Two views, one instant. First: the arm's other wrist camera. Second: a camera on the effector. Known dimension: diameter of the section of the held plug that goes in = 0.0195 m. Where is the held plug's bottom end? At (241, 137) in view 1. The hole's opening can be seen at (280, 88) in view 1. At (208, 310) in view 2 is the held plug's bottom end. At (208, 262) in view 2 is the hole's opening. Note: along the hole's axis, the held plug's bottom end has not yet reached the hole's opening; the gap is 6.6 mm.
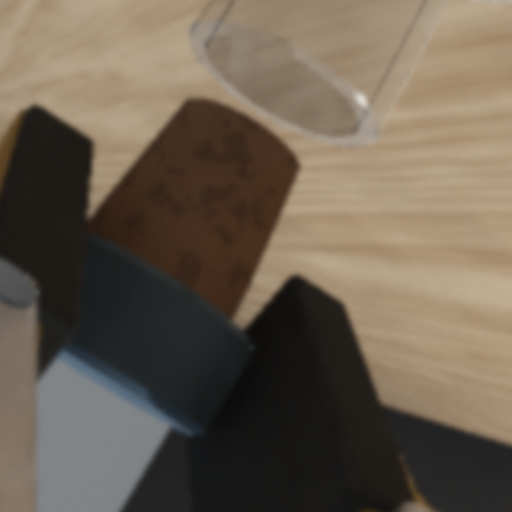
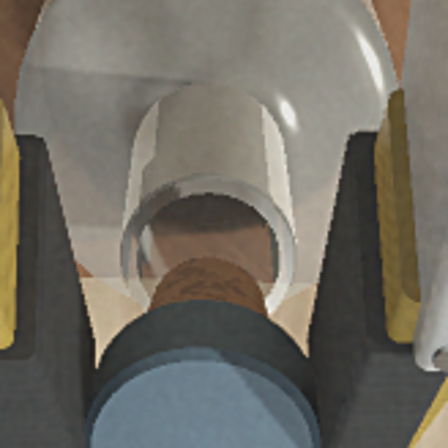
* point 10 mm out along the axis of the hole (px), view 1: (238, 160)
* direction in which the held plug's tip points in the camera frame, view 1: [0.52, -0.83, 0.22]
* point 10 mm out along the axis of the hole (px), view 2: (208, 300)
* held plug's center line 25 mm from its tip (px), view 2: (203, 417)
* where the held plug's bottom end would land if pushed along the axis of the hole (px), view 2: (208, 285)
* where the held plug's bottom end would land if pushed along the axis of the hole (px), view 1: (267, 91)

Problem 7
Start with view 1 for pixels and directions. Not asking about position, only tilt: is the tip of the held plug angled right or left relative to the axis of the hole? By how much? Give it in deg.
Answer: right, 1 degree

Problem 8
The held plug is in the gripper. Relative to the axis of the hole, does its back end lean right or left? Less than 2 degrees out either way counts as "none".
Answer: none

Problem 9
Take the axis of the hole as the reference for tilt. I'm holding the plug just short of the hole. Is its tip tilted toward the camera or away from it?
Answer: Away from the camera.

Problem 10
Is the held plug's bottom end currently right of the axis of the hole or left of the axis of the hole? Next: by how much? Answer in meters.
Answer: left, 0.0011 m

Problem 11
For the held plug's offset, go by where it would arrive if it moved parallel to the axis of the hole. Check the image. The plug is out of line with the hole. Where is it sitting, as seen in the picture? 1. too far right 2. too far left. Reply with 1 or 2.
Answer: 2

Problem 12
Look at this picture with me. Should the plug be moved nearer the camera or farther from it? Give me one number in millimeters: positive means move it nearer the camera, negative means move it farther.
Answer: +3.4 mm

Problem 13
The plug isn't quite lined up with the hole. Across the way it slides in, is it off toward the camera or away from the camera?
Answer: away

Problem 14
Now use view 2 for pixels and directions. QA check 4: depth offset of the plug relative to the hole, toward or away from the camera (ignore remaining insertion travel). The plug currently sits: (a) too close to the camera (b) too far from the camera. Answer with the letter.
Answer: b
